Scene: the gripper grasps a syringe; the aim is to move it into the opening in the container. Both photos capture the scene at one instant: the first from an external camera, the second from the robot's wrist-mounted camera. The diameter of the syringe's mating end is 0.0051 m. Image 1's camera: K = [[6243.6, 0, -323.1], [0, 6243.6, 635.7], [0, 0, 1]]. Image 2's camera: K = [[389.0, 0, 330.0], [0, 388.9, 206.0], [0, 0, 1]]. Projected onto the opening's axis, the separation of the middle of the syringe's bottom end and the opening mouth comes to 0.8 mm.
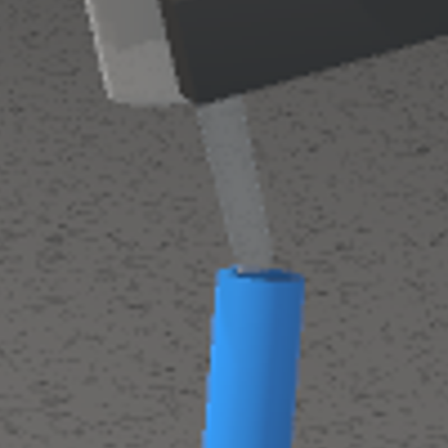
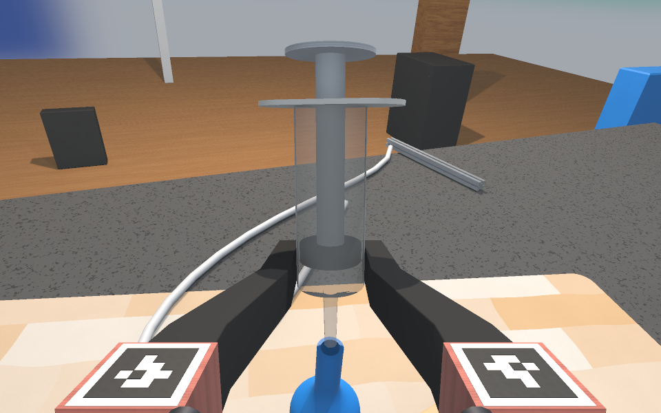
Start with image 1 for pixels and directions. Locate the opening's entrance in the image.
(261, 274)

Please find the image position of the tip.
(256, 267)

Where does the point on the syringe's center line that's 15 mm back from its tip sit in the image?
(227, 139)

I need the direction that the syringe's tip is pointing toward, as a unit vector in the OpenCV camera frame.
[0.24, 0.91, 0.34]

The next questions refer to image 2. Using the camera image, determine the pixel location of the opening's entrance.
(330, 347)

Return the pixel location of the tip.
(330, 344)

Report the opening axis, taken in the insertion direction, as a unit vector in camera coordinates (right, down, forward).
[-0.06, 0.86, 0.51]

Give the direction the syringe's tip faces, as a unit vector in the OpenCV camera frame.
[0.00, 0.98, 0.21]

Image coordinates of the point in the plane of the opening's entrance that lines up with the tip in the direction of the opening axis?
(330, 346)

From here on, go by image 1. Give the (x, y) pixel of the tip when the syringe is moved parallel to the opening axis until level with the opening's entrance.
(255, 274)

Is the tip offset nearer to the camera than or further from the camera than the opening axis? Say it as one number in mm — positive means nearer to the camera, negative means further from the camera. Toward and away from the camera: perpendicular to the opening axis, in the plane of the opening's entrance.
0

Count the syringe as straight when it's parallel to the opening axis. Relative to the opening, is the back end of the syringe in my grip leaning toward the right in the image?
No

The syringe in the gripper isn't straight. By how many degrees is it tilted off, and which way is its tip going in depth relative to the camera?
9°, tip away from the camera

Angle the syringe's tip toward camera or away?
toward

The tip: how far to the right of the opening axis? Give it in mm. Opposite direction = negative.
-1
